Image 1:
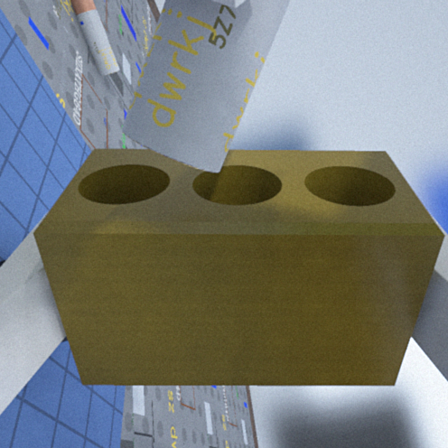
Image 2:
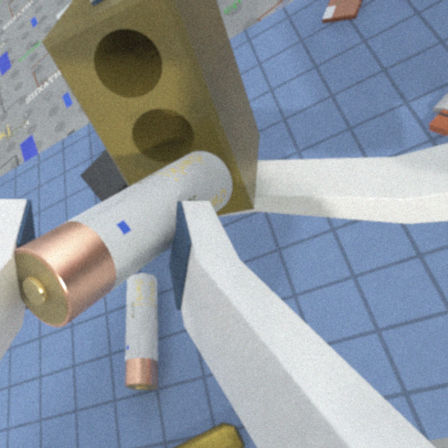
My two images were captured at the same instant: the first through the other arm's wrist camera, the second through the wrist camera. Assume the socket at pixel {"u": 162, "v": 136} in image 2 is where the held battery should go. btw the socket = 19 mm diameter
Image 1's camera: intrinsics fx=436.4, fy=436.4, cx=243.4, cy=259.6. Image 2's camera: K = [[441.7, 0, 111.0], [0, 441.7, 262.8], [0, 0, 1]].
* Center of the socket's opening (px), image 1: (237, 183)
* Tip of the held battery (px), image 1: (171, 152)
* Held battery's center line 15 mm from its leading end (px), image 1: (203, 68)
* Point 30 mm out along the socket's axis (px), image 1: (237, 24)
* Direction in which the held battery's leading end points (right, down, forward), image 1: [-0.40, 0.87, 0.27]
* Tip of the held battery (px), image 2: (204, 181)
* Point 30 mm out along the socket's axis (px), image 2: (142, 203)
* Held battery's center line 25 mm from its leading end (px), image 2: (154, 214)
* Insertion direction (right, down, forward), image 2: [0.25, -0.76, 0.60]
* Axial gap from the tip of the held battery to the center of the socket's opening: 11.1 mm
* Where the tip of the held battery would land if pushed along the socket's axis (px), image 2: (208, 158)
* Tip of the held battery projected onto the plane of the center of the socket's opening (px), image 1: (176, 207)
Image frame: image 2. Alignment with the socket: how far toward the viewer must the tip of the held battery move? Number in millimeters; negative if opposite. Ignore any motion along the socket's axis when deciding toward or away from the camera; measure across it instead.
+4.2
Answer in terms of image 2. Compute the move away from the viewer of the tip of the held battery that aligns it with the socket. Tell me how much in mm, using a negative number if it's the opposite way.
-4.2
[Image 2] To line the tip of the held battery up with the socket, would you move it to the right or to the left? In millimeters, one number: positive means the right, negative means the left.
-15.1
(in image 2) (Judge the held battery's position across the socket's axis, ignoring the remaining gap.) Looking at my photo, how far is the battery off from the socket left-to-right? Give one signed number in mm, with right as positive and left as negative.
+15.1 mm
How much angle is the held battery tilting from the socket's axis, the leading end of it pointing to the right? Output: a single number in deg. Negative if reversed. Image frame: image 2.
+27
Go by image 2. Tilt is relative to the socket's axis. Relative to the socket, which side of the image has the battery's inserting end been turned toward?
Right
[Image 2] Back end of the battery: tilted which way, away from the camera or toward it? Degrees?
Toward the camera, 11°
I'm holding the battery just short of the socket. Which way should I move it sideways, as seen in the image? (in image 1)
Right.
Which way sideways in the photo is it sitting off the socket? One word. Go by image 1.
left
